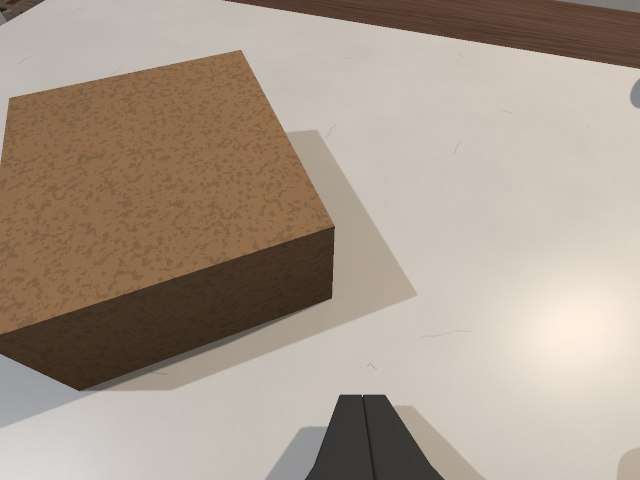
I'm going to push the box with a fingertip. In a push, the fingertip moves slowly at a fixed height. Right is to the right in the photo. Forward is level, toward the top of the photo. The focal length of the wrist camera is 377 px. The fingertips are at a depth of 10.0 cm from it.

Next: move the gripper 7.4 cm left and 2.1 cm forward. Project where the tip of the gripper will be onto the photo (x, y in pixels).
[108, 337]

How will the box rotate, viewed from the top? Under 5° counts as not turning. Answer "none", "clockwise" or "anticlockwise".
clockwise
